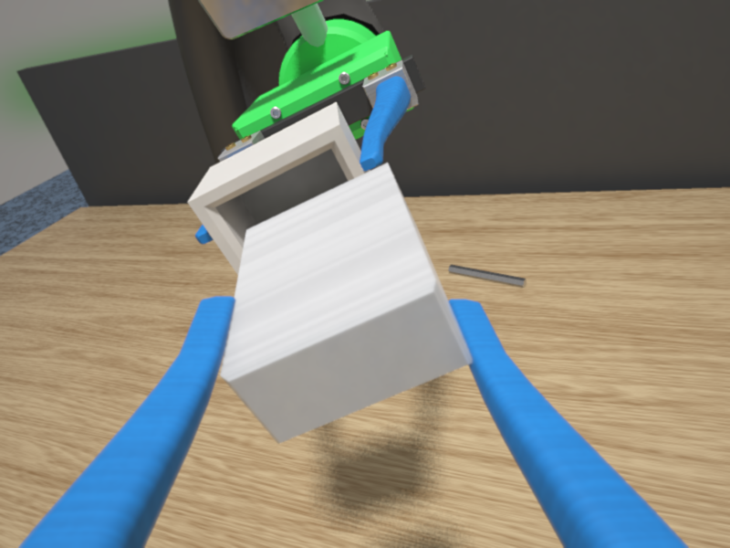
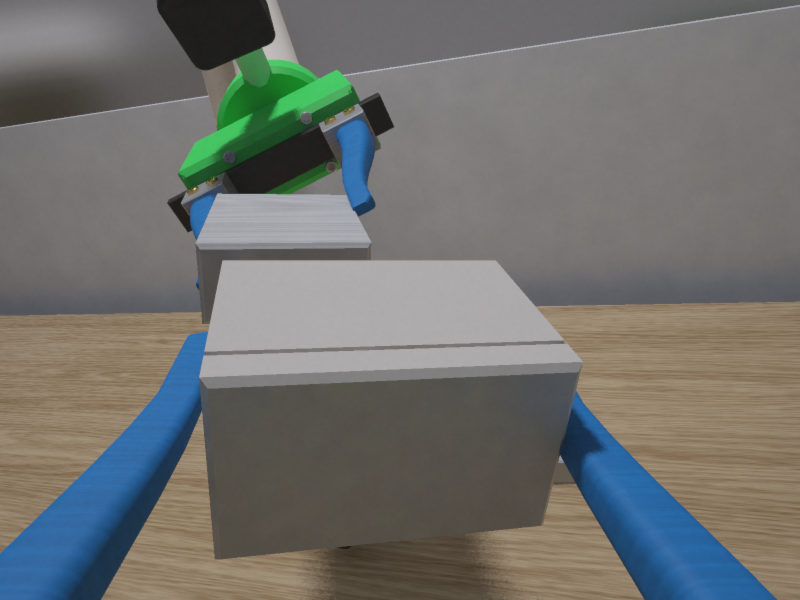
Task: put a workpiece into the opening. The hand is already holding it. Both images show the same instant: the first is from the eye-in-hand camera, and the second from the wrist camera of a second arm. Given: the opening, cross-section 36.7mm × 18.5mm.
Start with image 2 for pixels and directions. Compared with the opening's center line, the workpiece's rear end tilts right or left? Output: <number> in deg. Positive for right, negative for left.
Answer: -0.6
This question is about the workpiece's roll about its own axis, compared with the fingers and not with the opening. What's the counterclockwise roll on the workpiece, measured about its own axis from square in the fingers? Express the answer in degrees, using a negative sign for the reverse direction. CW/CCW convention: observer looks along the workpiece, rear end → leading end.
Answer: 28.2
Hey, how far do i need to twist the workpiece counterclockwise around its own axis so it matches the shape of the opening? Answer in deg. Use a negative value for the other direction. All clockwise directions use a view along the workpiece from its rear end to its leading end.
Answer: 0.9
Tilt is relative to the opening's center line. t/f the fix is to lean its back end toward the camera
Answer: true
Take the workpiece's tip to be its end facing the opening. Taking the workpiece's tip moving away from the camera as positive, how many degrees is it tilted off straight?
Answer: -4.5°
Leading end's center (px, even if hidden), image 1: (333, 226)
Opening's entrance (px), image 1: (288, 208)
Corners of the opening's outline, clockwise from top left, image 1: (213, 209), (331, 150), (361, 208), (249, 262)
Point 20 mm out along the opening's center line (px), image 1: (284, 236)
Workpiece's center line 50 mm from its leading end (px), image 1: (350, 364)
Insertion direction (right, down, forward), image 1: [-0.09, -0.46, 0.89]
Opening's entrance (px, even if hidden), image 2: (362, 333)
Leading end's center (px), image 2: (287, 284)
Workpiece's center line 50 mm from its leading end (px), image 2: (284, 225)
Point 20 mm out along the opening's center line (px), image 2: (349, 287)
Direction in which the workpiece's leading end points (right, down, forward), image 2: [0.21, 0.37, -0.91]
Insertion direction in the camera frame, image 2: [0.20, 0.44, -0.87]
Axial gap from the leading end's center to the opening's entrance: 25 mm
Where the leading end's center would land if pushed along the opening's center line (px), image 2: (289, 342)
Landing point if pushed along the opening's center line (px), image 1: (331, 193)
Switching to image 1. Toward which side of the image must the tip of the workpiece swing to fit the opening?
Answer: Right
